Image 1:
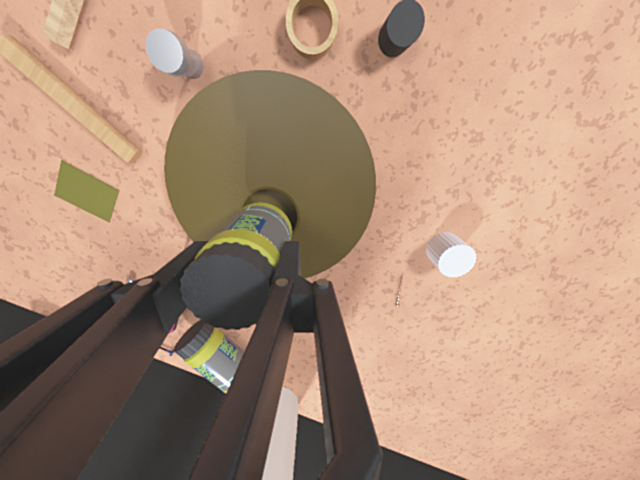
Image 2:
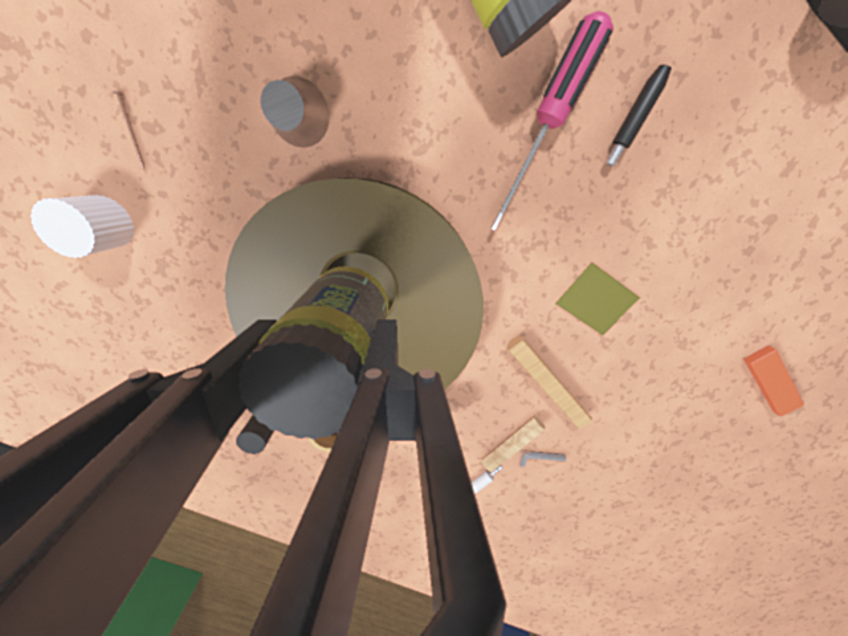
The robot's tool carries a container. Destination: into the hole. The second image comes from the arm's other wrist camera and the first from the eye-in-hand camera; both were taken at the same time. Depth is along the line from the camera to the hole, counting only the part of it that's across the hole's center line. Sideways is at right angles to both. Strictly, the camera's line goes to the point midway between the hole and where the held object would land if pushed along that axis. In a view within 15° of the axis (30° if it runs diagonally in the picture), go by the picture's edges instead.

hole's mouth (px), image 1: (269, 216)
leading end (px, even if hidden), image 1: (263, 230)
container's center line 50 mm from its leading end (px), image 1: (243, 265)
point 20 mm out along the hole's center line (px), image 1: (264, 226)
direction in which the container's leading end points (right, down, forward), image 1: [-0.01, -0.40, 0.92]
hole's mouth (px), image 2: (358, 290)
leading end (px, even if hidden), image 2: (350, 302)
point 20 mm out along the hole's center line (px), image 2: (352, 302)
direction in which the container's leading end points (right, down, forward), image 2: [0.01, -0.43, 0.90]
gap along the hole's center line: 24 mm
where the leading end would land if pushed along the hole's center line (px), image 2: (358, 287)
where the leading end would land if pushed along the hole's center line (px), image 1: (269, 218)

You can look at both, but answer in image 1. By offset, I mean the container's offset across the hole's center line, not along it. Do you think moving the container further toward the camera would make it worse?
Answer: No

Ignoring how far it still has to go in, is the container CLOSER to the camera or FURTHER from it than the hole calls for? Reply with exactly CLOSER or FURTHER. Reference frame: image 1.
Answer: FURTHER
